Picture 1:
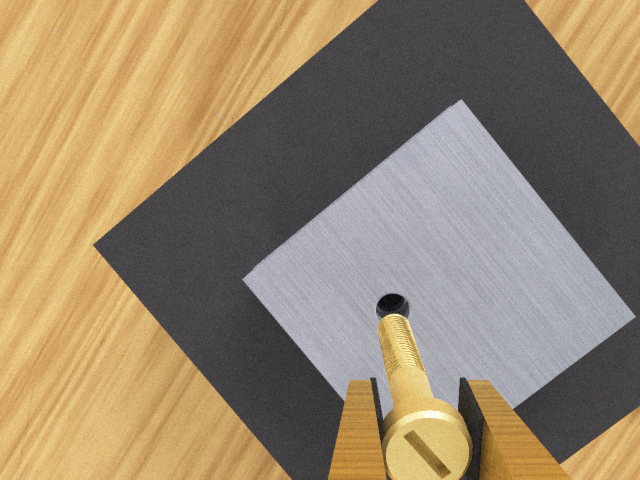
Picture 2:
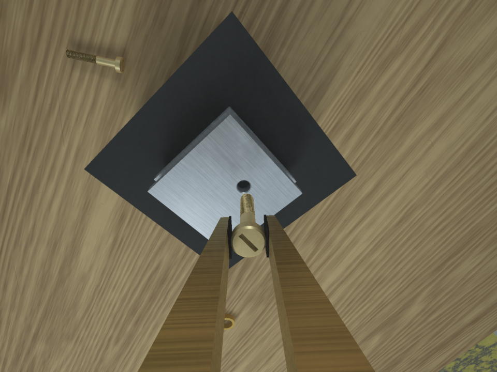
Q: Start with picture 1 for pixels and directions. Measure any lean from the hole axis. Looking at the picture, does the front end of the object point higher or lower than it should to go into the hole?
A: higher

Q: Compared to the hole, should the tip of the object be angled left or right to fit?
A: Right.

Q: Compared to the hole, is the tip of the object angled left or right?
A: Left.

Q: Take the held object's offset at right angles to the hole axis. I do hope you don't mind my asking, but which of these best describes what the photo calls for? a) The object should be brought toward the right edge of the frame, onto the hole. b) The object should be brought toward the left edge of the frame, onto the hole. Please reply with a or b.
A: a
